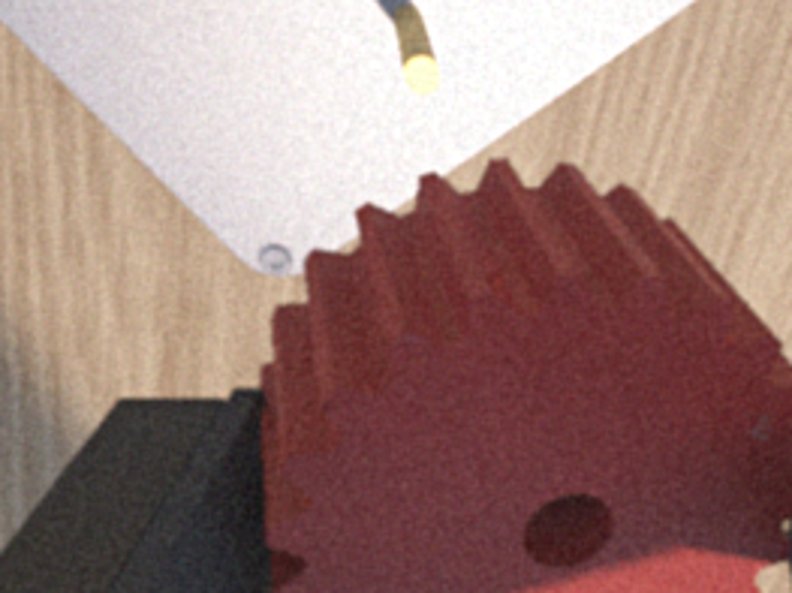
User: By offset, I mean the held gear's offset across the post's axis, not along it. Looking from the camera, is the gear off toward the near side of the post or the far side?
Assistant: Near side
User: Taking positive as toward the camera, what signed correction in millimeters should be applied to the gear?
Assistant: -1.0 mm
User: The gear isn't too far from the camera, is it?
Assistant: No, it isn't.
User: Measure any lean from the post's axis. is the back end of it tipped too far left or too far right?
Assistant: right
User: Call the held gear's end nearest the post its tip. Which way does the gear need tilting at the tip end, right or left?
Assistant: Right
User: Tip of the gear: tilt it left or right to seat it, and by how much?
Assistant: Right by 5°
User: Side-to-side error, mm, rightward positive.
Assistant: 0.7 mm
